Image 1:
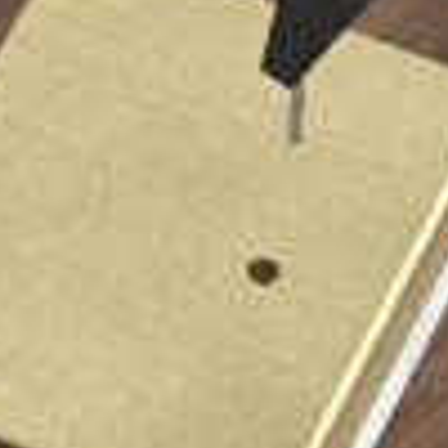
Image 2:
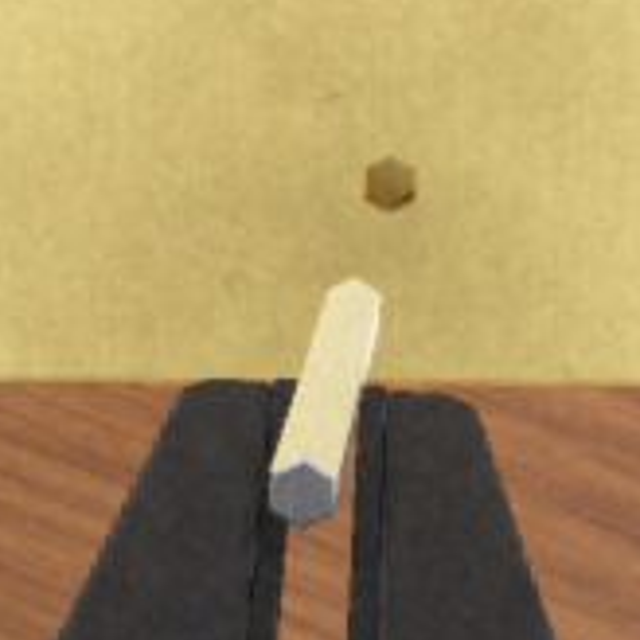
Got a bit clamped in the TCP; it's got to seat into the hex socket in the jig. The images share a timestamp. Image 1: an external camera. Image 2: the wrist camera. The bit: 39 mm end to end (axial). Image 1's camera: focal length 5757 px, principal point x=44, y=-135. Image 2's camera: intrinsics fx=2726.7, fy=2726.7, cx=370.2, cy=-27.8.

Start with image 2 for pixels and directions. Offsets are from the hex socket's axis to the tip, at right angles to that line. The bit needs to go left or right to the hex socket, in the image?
Right
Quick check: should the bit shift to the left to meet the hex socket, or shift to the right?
It should shift to the right.
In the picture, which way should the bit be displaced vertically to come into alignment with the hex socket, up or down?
Up
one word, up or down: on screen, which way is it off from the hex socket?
down
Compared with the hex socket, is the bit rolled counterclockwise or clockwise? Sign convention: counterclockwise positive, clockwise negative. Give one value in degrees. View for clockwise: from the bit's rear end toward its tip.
-4
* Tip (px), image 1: x=286, y=136
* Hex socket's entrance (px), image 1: x=263, y=271
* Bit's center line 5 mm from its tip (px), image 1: x=288, y=109
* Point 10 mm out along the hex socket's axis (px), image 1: x=267, y=218
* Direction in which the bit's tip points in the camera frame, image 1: [0.00, 0.62, 0.79]
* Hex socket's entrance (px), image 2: x=389, y=184
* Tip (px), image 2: x=353, y=305
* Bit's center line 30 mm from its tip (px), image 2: x=317, y=440
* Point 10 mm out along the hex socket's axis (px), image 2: x=387, y=211
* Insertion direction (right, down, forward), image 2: [0.02, -0.10, 0.99]
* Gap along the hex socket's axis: 28.4 mm
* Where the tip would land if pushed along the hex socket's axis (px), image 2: x=365, y=215
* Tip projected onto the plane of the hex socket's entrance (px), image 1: x=276, y=289
